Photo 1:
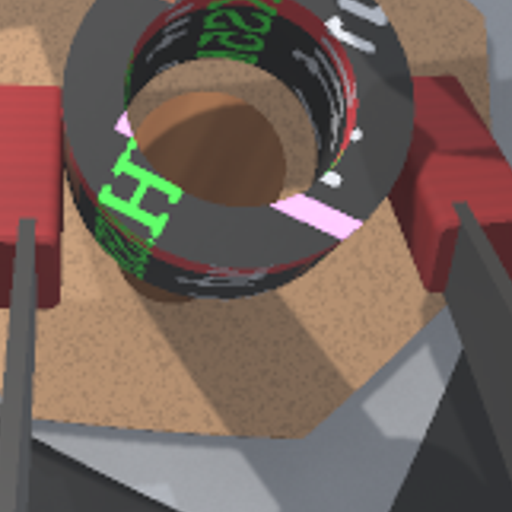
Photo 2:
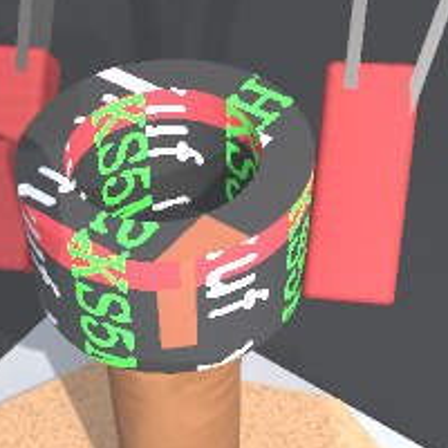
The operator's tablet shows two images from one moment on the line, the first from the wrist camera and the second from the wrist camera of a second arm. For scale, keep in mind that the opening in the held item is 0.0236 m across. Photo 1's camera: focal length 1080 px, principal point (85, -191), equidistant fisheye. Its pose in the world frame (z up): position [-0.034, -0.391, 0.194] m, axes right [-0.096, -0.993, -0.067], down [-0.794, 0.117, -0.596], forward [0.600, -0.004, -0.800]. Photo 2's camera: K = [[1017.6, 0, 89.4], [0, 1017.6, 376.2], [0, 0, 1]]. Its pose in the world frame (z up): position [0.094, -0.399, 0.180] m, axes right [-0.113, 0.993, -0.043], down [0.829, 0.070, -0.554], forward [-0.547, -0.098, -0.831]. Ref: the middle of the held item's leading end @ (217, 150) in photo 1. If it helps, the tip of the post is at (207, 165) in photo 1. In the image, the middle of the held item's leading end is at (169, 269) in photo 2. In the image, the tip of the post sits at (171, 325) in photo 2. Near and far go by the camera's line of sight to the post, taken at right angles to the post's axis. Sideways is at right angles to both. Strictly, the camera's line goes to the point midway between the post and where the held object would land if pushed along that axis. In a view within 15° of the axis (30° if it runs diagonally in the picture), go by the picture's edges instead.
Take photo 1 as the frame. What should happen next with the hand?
It's lined up and straight, so guide it straight on.

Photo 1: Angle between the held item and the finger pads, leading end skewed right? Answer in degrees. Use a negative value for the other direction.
0
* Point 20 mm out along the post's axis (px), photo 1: (227, 116)
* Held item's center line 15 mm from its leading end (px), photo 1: (234, 110)
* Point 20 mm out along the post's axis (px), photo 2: (164, 226)
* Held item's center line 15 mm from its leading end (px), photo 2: (164, 187)
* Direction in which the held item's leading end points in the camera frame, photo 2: [0.11, 0.60, 0.80]
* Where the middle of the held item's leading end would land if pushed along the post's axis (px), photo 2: (172, 319)
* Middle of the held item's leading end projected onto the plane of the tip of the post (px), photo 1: (207, 174)

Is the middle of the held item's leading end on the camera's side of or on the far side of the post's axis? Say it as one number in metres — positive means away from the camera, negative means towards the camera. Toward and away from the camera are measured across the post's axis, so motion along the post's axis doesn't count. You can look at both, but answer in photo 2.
0.0012

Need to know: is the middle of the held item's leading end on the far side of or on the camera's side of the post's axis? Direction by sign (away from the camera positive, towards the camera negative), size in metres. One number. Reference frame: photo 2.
0.0012
